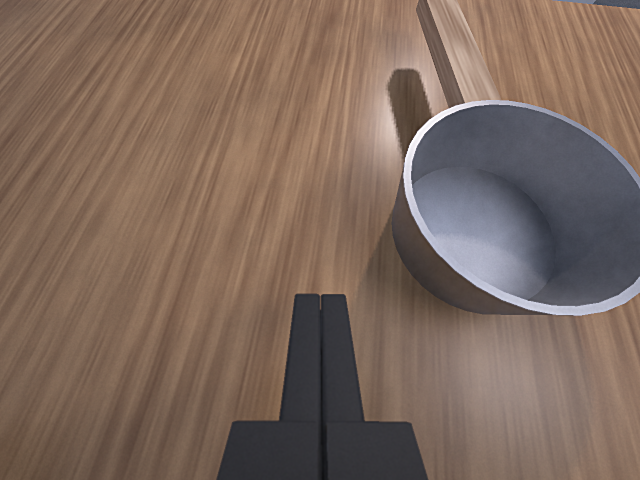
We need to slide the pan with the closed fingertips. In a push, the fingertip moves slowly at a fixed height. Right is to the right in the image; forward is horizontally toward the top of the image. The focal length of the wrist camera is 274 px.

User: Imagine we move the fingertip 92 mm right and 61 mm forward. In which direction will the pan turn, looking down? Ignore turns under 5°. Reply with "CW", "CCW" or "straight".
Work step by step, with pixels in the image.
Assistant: The push goes from (320, 303) to (492, 189).
In the image, it goes mostly right.
The center of mass is at (484, 201). Projected to the push's height, it's at (500, 186).
The push's line passes through the center of mass.
Pushing right, through the center of mass, slides it with almost no turn.
Answer: straight

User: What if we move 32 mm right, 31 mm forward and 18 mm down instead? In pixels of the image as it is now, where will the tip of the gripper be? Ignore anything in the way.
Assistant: (378, 252)
